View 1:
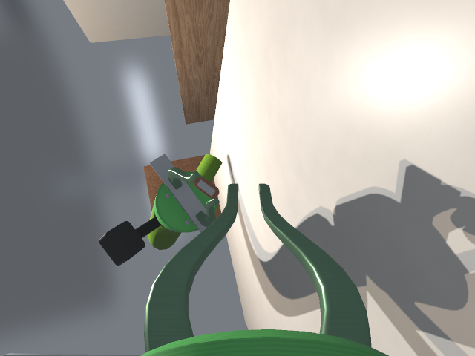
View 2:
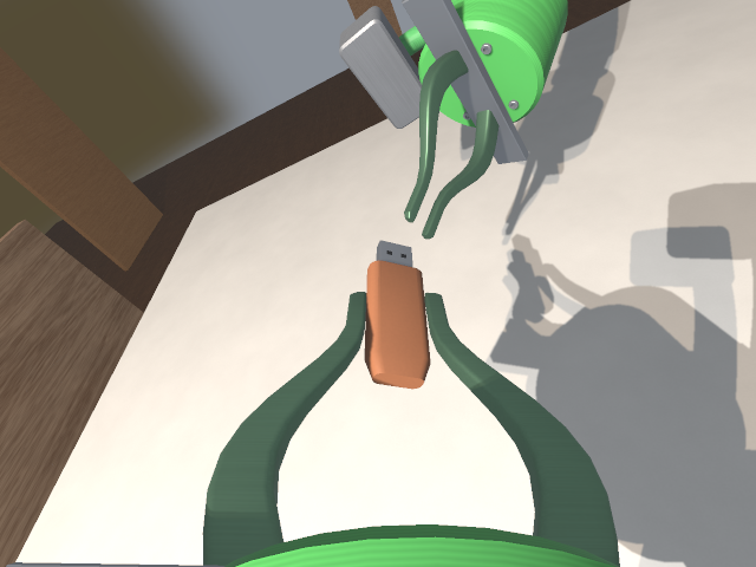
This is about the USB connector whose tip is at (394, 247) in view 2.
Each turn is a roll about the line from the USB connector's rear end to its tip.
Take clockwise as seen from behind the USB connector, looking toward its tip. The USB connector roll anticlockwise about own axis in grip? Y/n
no
